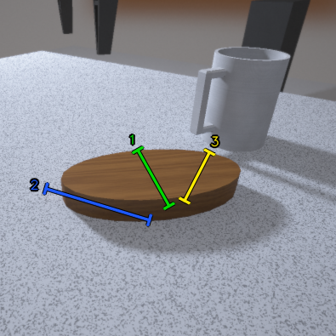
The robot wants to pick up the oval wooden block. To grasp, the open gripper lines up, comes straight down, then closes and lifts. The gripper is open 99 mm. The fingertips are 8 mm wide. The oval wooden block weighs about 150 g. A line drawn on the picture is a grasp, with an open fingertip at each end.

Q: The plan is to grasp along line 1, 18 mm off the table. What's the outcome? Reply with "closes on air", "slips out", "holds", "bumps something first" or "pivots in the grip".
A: holds
